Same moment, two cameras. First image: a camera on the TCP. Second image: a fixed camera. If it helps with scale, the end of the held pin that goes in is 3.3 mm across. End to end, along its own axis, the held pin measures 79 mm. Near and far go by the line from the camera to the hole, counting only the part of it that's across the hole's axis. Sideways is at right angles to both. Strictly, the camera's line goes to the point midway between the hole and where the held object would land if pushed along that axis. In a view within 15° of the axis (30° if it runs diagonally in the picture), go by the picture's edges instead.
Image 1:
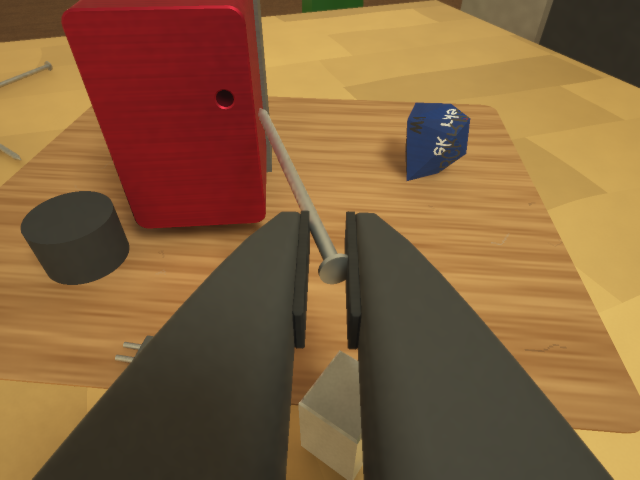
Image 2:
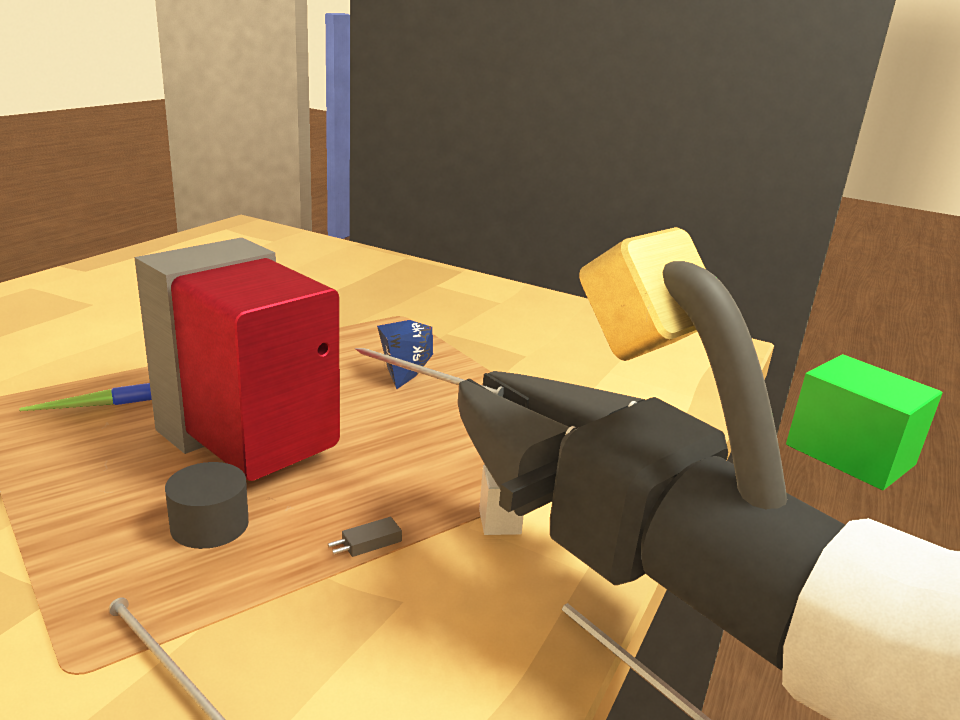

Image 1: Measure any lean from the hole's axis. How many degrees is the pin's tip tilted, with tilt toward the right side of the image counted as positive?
-11.3°
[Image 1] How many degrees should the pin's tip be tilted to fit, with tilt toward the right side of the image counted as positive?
11.3°
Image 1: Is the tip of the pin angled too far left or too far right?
Too far left
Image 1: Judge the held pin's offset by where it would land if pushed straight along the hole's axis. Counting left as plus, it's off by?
-12 mm
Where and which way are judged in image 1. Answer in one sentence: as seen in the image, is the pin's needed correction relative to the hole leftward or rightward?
Its needed correction is leftward.
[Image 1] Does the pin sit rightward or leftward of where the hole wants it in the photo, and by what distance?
Rightward, 12 mm
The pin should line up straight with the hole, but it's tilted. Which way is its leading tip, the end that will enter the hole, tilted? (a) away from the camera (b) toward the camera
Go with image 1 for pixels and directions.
a
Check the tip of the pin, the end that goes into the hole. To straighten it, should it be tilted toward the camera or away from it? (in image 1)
Toward the camera
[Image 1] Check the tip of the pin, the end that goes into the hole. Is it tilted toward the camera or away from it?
Away from it
